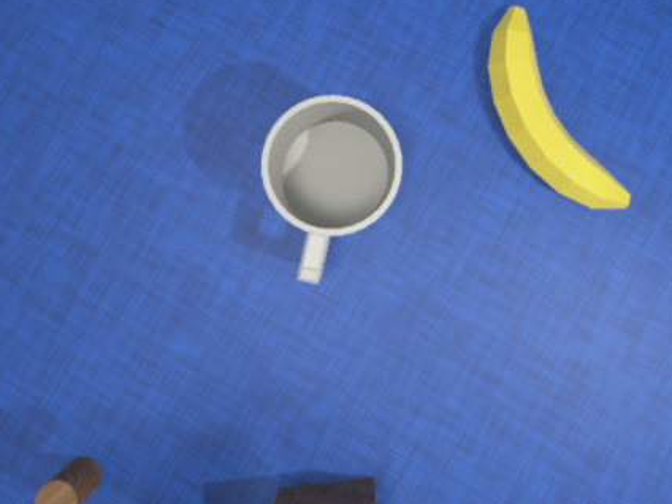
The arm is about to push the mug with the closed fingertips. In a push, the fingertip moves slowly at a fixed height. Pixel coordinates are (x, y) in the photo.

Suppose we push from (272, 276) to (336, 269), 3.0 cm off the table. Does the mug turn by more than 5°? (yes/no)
yes
